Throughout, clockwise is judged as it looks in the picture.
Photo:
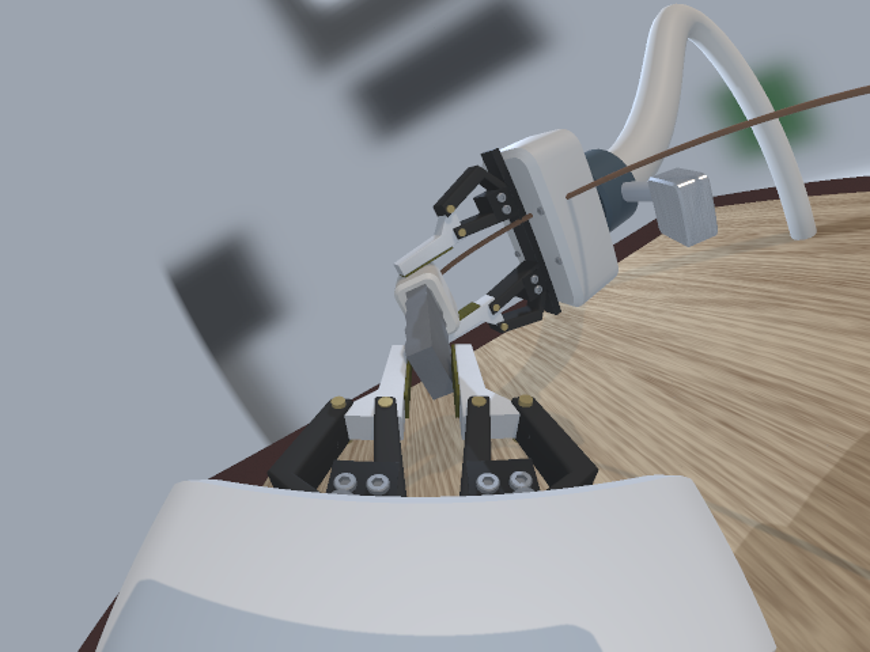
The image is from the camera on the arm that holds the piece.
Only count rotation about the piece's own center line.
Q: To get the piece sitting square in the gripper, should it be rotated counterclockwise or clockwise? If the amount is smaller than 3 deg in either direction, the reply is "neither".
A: Clockwise
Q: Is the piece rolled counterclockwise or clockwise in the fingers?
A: Counterclockwise
